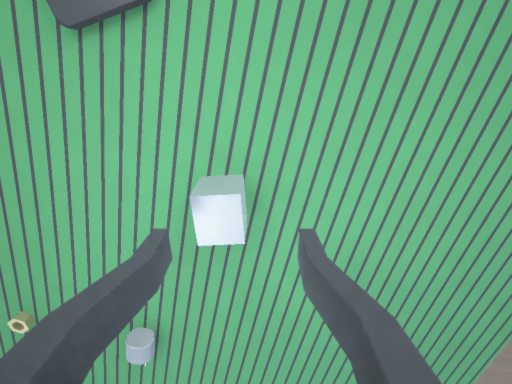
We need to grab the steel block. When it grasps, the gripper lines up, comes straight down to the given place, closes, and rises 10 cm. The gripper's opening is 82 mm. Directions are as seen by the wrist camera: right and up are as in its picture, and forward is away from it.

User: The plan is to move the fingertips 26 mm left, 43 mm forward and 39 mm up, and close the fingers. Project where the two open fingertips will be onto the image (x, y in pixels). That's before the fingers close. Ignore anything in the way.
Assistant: (154, 185) and (257, 184)

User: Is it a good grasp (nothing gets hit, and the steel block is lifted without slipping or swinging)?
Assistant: Yes.
